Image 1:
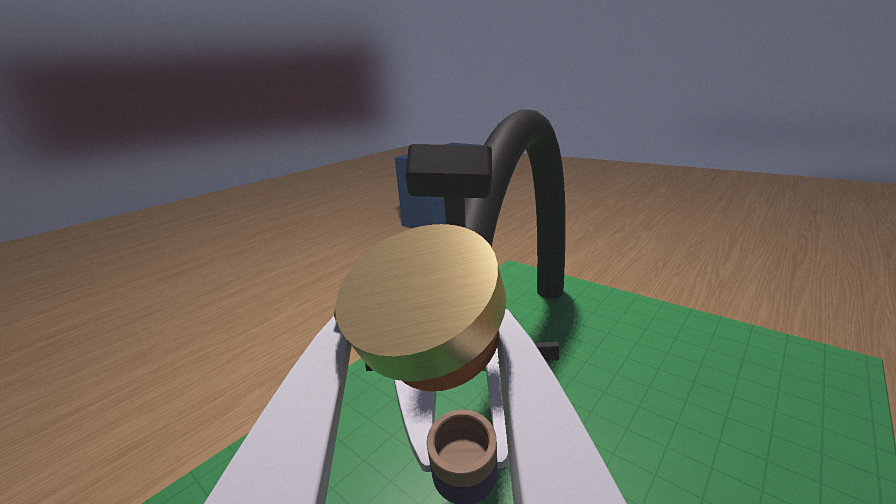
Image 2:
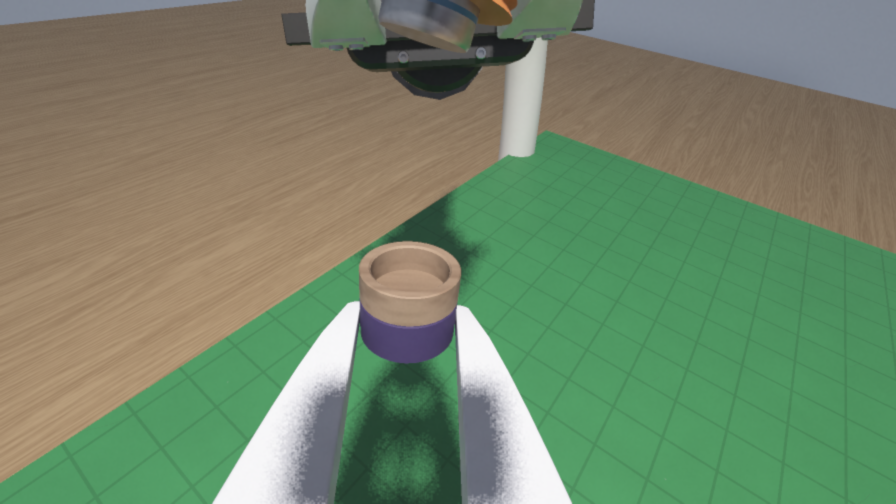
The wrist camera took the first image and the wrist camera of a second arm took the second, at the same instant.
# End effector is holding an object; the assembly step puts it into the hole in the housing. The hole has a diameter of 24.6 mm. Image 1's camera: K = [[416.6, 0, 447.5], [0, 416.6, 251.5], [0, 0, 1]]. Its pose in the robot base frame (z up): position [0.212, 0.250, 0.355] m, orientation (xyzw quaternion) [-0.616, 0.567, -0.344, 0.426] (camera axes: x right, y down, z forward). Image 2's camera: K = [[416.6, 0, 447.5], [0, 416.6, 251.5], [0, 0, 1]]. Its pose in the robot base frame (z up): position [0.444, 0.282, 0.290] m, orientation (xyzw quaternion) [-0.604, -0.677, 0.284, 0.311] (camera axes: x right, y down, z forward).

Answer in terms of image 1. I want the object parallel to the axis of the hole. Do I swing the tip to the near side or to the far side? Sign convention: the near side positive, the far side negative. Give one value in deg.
+10

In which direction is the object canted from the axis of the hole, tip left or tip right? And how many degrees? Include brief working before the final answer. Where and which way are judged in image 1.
Tip at [450, 351]
30 mm back along its center line: [423, 299]
If it were straight, that would be at [443, 284]
The difference has a component of 20.9 px left
At about 3.21 px/mm, that's 20.9 / 3.21 = 6.5 mm
Its back end leans asin(6.5 / 30) = 13° that way, so its tip points right
=> 13° right

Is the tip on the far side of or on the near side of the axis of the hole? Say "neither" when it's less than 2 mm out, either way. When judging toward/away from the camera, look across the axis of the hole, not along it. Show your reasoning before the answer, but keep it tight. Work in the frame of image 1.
Image 1: tip at [450, 351], hole at [461, 439]
Image 2: tip at [423, 38], hole at [410, 266]
Let g be the gap along the axis, d the offset away from image 1's camera, and s the offset to the right in image 1
s ≈ -0.8 mm
In image 1 it looks 28.5 mm out along the axis: 0.55 g + 0.84 d = 28.5
In image 2 it looks 56.6 mm out along the axis: 0.83 g - 0.55 d - 0.04 s = 56.6
Solving: g = 63.2 mm, d = -7.5 mm
=> near side
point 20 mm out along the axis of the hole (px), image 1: [458, 411]
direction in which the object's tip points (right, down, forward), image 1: [0.28, 0.70, 0.66]
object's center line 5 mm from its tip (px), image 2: [429, 16]
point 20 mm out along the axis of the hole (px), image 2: [413, 208]
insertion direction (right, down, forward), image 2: [-0.09, 0.85, 0.52]
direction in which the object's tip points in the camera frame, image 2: [-0.28, 0.90, 0.33]
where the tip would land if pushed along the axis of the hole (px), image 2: [412, 254]
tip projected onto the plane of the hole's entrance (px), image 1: [461, 454]
